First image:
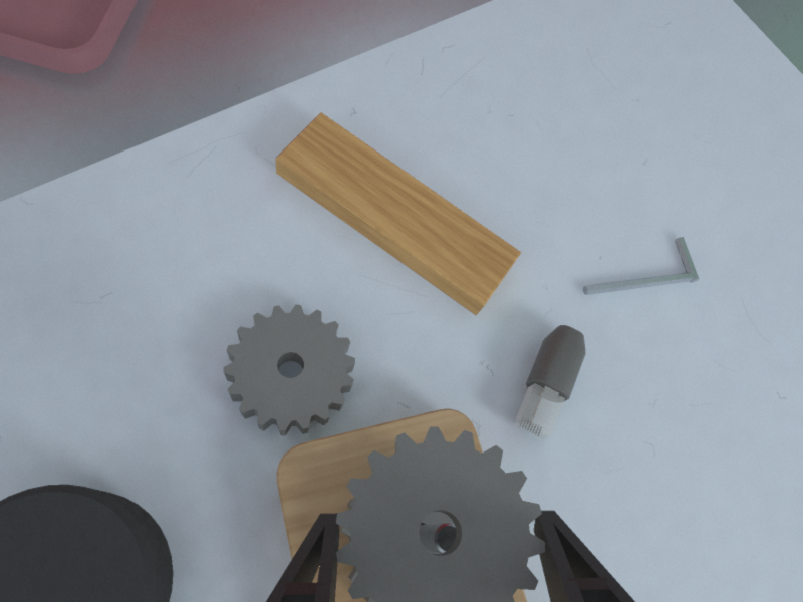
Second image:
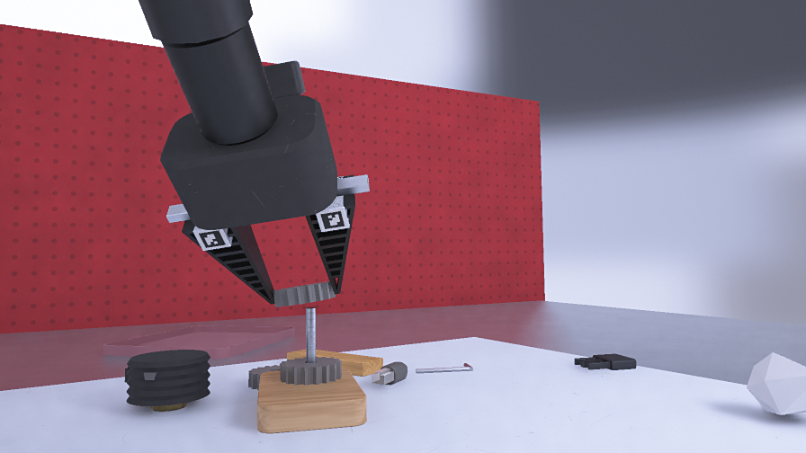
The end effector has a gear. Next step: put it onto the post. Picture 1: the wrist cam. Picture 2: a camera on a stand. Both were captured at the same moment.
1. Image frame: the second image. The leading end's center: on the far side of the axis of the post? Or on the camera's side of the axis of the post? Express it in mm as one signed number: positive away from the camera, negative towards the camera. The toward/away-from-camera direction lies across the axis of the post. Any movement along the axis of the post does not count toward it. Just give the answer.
2.0
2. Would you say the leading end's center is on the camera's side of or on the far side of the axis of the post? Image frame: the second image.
far side
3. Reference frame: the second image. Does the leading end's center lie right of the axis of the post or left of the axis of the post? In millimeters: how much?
3.4 mm left
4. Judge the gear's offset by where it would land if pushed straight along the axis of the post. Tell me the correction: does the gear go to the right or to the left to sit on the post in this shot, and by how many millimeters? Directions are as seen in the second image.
To the right, 3.4 millimeters
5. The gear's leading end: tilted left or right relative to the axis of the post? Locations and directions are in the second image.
right
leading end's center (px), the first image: (436, 532)
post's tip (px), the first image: (448, 538)
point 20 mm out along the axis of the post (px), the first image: (473, 539)
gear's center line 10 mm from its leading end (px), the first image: (440, 532)
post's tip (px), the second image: (310, 307)
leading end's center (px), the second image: (305, 301)
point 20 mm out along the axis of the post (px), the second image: (310, 278)
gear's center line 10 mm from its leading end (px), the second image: (303, 287)
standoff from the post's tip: 3.9 mm
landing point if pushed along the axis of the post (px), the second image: (305, 307)
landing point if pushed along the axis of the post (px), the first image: (432, 532)
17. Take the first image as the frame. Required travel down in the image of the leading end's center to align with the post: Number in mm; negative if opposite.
1.3
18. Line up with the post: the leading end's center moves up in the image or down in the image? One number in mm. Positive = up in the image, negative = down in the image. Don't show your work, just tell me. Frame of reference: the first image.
-1.3
